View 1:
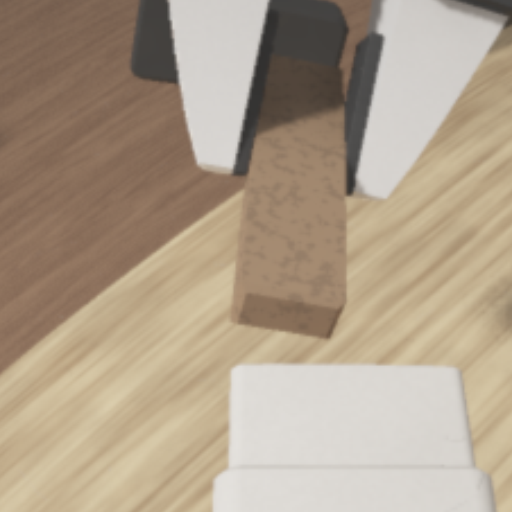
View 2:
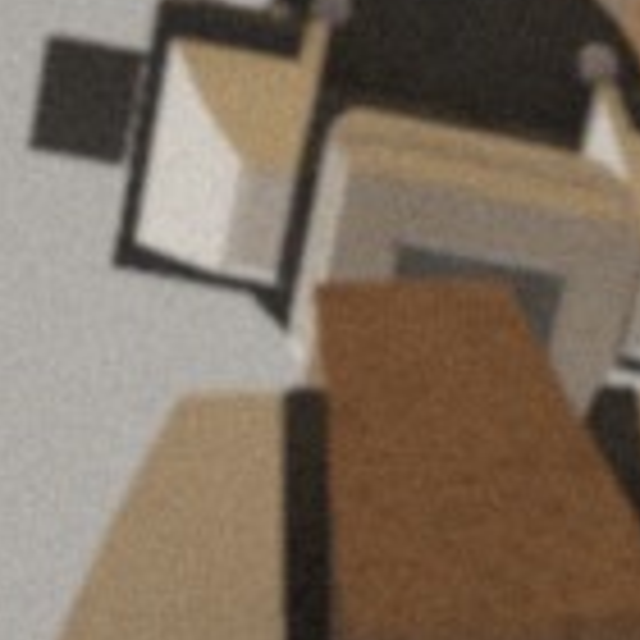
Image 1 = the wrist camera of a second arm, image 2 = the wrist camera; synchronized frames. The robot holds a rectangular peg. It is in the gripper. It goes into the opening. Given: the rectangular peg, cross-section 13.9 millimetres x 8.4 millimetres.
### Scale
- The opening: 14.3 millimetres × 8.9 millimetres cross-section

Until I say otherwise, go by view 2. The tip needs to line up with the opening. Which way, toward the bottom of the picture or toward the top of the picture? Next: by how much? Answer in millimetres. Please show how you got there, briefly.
Tip at [407, 334], opening at [472, 312]
Gap along the axis ≈ 15.7 mm
Pushed straight in, it lands at [402, 283]
Its miss has a component of 27.1 px toward the top of the picture
Scale that way ≈ 11.75 px/mm
Offset = 27.1 / 11.75 = 2.3 mm
=> Down, 2.3 mm
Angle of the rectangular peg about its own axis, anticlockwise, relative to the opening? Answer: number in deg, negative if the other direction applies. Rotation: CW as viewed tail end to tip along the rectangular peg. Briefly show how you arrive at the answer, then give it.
Across its tip, its midline runs from [324, 334] to [489, 334]
Matched to the opening, that would run from [326, 319] to [487, 349]
So it's rolled about 11° anticlockwise
=> 11
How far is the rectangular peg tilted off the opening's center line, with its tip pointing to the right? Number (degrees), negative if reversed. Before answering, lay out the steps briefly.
Tip at [407, 334]
30 mm back along its center line: [449, 482]
If it were straight, that would be at [419, 478]
The difference has a component of 29.9 px to the right
At about 17.95 px/mm, that's 29.9 / 17.95 = 1.7 mm
Its tail end leans asin(1.7 / 30) = 3° that way, so its tip points to the left
=> -3
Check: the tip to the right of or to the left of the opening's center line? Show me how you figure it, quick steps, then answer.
Tip at [407, 334], opening at [472, 312]
Gap along the axis ≈ 15.7 mm
Pushed straight in, it lands at [402, 283]
Its miss has a component of 70.5 px to the left
Scale that way ≈ 12.09 px/mm
Offset = 70.5 / 12.09 = 5.8 mm
=> Left
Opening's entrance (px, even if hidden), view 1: [341, 411]
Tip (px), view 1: [287, 316]
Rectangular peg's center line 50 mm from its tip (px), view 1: [297, 97]
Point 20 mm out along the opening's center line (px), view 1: [333, 286]
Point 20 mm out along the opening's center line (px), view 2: [489, 383]
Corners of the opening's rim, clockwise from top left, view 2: [399, 243], [568, 278], [543, 379], [377, 345]
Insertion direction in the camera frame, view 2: [0.05, -0.28, 0.96]
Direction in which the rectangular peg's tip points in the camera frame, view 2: [0.00, -0.29, 0.96]
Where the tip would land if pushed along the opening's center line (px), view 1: [289, 416]
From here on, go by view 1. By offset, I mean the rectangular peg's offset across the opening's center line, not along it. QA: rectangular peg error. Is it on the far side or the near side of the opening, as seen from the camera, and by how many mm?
Far side, 0.7 mm
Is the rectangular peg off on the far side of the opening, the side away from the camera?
Yes
